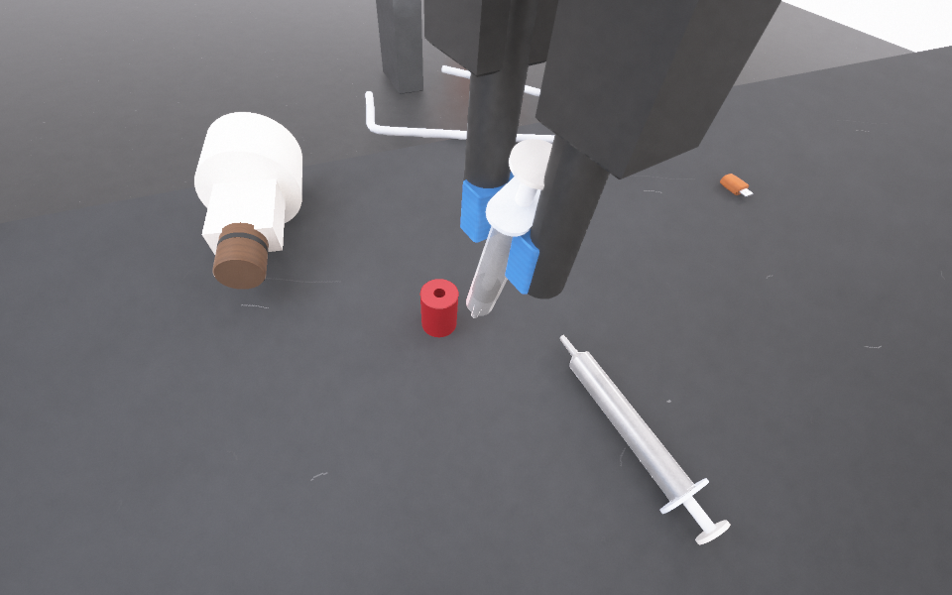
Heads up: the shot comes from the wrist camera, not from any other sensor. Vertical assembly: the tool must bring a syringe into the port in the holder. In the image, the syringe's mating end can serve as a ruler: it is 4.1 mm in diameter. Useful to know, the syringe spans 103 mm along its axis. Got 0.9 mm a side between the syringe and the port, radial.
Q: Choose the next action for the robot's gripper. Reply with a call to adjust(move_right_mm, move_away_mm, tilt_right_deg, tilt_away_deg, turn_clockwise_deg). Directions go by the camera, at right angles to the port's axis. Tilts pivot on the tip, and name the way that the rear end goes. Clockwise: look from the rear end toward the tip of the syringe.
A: adjust(-18.0, 12.9, -5, 13, 0)
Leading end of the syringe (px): [474, 315]
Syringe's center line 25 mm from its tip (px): [483, 293]
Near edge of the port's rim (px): [439, 297]
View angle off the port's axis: 39 deg
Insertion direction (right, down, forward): [-0.08, 0.62, 0.78]
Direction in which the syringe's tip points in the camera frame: [-0.16, 0.41, 0.90]
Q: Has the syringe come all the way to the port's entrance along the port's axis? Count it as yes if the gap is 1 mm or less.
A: Yes
